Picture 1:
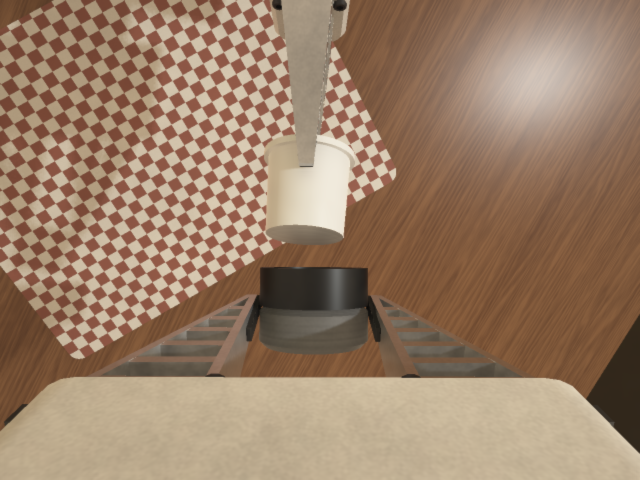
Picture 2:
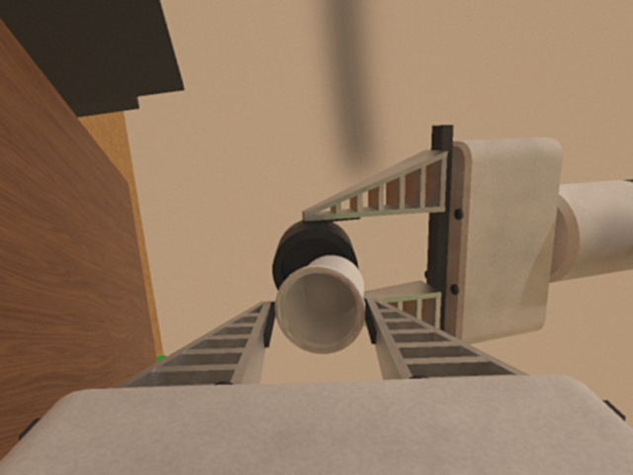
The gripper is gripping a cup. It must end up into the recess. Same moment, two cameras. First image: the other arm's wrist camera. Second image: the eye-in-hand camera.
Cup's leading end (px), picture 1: (304, 235)
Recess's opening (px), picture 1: (314, 267)
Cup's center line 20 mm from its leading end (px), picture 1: (308, 174)
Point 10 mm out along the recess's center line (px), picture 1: (314, 236)
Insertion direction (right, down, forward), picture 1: [-0.01, 1.00, -0.04]
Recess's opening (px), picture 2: (315, 271)
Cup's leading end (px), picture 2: (332, 286)
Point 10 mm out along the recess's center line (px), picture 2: (315, 279)
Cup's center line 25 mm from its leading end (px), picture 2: (319, 309)
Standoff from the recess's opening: 9.7 mm
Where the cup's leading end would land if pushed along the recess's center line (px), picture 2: (331, 278)
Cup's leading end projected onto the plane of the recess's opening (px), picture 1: (304, 268)

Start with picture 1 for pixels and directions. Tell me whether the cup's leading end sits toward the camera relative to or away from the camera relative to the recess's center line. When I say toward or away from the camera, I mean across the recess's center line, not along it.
Toward

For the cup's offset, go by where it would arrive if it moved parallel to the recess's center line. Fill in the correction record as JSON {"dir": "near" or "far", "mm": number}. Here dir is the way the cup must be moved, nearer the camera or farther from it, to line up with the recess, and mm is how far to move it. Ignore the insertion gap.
{"dir": "far", "mm": 6.2}

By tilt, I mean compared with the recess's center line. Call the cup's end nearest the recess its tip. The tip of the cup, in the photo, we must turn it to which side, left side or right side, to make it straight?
right

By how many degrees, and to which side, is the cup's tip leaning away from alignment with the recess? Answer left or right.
3 degrees, left

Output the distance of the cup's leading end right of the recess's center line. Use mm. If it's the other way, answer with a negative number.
-3.1

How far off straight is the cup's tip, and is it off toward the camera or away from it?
12°, toward the camera

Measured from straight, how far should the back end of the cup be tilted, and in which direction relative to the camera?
12°, toward the camera
